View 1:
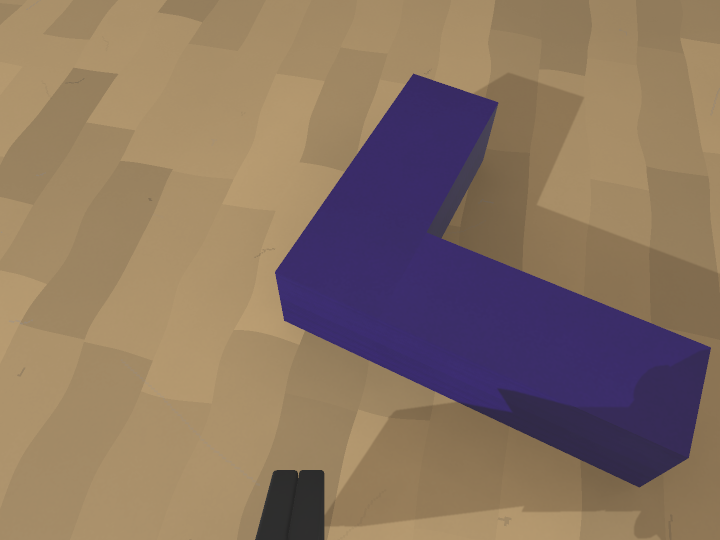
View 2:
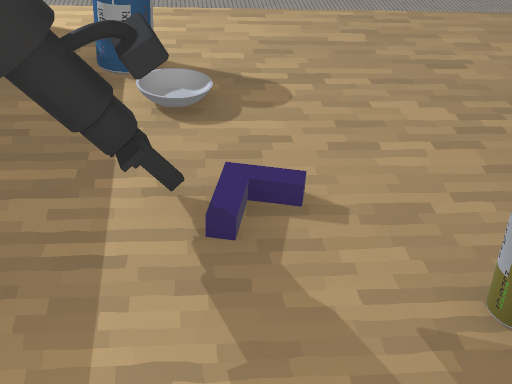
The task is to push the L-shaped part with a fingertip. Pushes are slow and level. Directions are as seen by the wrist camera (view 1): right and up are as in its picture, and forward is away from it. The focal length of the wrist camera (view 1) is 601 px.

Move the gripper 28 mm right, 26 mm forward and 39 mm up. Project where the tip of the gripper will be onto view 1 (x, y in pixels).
[423, 308]

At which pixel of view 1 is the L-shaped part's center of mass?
[452, 270]

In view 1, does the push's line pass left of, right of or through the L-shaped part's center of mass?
Through it

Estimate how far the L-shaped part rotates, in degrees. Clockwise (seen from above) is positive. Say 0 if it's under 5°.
0
